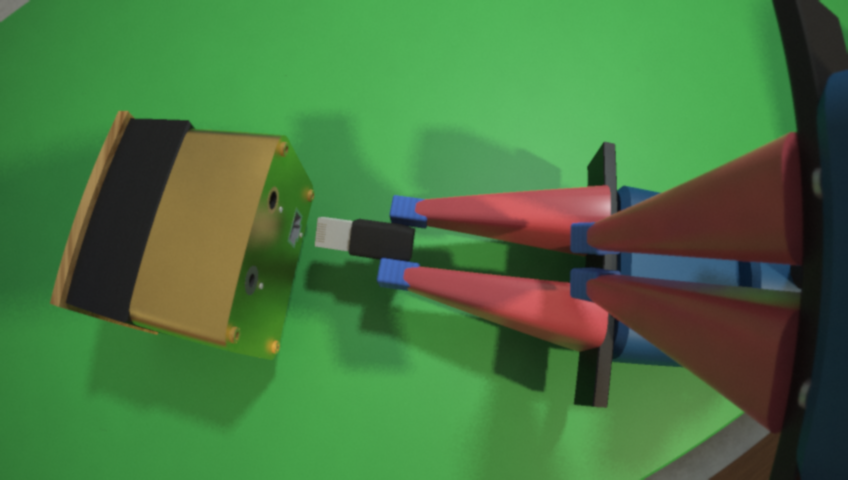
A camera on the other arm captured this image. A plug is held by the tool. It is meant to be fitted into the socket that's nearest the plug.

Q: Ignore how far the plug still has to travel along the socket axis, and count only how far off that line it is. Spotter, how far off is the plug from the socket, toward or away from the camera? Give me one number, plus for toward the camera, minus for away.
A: -2.8 mm
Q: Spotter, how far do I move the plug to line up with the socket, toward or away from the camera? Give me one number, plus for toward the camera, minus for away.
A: +2.8 mm
